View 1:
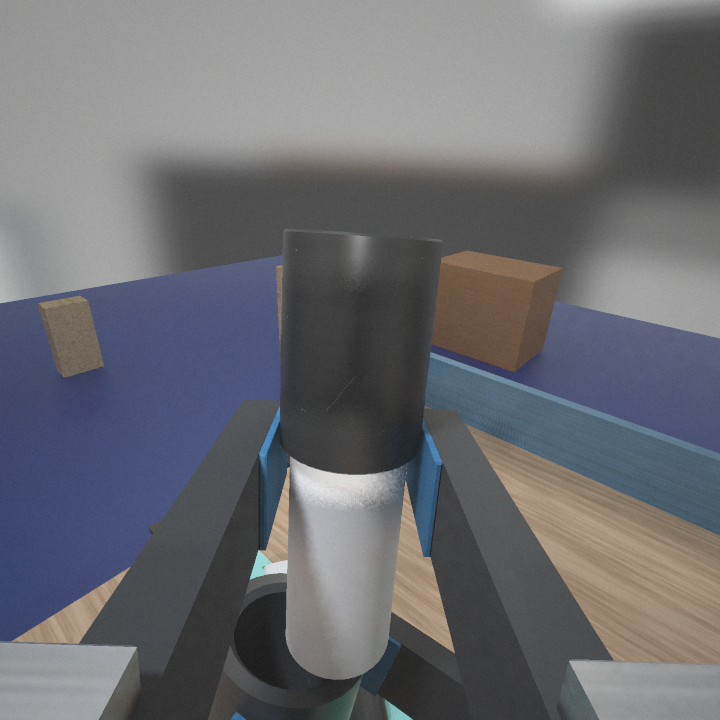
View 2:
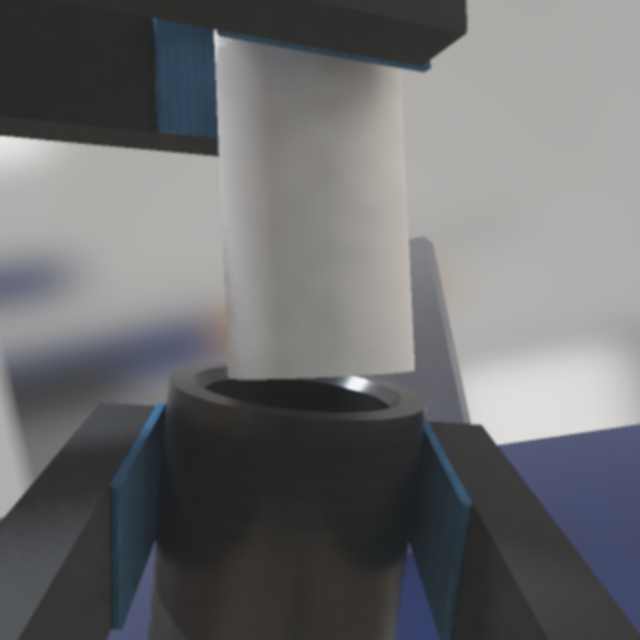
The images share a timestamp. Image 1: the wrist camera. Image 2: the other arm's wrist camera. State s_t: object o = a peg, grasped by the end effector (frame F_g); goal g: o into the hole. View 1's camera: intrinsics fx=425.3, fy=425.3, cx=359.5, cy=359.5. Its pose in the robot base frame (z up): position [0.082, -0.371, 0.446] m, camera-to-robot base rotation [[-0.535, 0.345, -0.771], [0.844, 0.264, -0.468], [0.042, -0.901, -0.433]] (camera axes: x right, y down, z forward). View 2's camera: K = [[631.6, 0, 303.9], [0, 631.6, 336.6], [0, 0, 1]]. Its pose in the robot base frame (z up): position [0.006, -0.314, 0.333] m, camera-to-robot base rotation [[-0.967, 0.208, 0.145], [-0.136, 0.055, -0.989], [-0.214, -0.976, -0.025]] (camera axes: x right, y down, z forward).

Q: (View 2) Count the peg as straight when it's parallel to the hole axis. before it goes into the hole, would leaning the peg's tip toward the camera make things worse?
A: yes
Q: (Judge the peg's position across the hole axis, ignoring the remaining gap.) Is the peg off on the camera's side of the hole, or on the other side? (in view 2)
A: the camera's side
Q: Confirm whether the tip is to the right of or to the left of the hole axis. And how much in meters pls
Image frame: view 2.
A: Right, 0.004 m
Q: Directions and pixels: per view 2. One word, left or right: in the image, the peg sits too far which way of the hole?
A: right
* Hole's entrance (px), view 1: [293, 629]
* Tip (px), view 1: [337, 628]
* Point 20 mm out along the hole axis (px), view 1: [309, 569]
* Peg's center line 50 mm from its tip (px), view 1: [347, 472]
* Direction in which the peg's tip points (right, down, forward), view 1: [-0.07, 0.96, 0.27]
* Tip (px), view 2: [321, 373]
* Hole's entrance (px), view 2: [298, 385]
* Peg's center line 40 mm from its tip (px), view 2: [310, 123]
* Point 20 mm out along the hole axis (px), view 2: [310, 273]
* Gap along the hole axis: 0.005 m
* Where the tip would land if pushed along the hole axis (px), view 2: [318, 402]
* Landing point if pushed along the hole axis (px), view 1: [333, 642]
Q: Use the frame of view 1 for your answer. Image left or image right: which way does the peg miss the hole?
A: Image right
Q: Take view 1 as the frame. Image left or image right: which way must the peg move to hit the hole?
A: Image left
